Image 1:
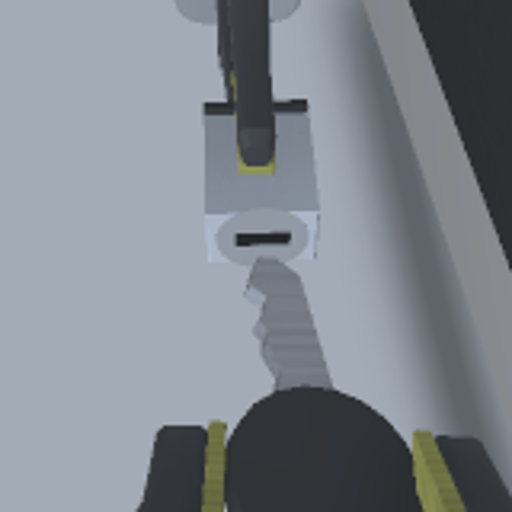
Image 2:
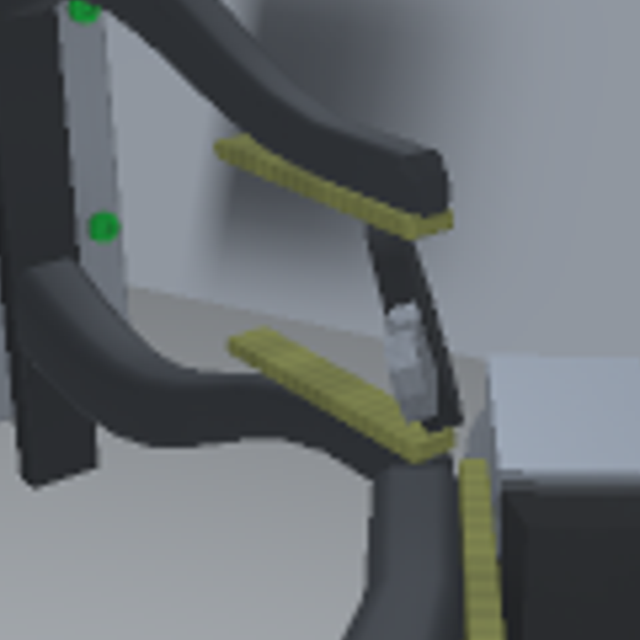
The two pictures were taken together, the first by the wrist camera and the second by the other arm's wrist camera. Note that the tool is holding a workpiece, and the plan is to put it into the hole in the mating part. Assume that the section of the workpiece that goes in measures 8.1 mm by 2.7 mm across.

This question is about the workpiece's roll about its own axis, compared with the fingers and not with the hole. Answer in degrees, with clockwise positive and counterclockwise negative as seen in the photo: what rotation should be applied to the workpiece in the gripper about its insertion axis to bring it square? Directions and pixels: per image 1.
-15.7°

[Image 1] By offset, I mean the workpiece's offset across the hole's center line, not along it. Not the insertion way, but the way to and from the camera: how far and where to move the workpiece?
12 mm farther from the camera

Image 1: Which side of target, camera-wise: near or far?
Near.

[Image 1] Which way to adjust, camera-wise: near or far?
Far.

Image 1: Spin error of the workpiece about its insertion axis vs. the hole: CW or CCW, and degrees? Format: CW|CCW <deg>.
CW 18.3

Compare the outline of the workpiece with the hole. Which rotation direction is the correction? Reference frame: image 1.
Counterclockwise

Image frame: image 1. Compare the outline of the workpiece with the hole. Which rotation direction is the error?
Clockwise

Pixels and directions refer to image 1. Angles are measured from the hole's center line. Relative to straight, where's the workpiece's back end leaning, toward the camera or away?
It's leaning away from the camera.

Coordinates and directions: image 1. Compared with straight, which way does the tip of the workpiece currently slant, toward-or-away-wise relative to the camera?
Toward the camera

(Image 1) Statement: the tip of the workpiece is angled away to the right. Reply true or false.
false

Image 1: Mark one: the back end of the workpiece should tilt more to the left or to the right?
left

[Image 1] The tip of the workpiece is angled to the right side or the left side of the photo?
It is angled to the left side.
